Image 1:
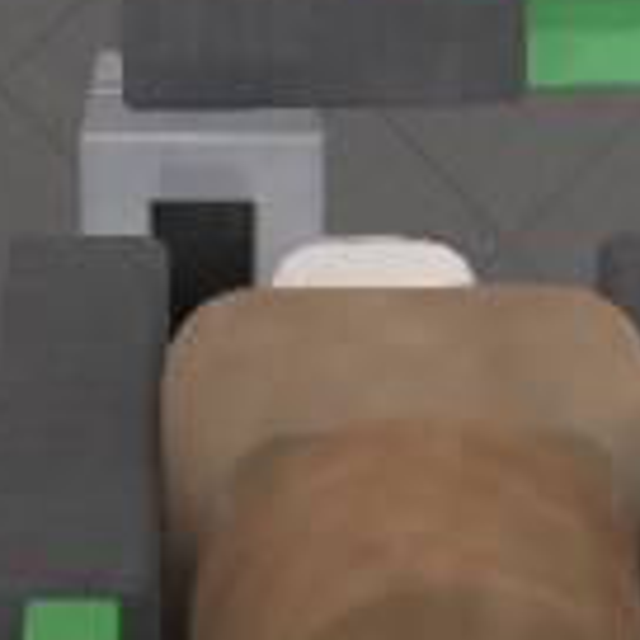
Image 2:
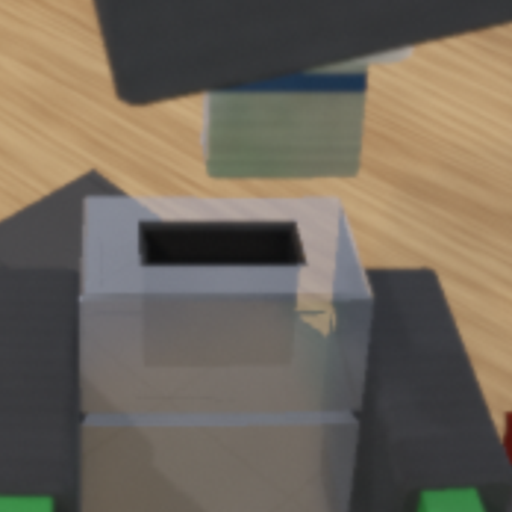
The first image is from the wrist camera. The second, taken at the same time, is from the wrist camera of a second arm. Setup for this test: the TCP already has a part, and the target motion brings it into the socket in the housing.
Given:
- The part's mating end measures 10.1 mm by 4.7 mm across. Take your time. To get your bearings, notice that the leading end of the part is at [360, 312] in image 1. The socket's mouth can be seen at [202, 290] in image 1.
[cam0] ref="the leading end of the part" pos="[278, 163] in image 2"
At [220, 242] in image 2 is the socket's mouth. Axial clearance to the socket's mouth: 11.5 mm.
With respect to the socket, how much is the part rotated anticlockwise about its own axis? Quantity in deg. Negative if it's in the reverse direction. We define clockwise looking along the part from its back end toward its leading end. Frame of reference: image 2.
0
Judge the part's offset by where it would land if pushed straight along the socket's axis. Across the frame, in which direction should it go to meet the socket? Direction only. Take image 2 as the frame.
left
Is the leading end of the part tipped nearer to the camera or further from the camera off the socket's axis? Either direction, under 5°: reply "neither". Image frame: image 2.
neither
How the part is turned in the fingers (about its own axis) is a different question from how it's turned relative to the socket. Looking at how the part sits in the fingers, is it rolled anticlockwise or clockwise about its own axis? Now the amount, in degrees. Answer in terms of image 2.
0°
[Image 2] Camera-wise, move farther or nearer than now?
Farther
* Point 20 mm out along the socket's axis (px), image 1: [200, 408]
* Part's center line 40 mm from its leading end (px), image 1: [418, 630]
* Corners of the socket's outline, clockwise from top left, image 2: [144, 223], [290, 223], [300, 262], [146, 262]
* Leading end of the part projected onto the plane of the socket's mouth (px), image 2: [268, 308]
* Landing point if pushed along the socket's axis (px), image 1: [349, 251]
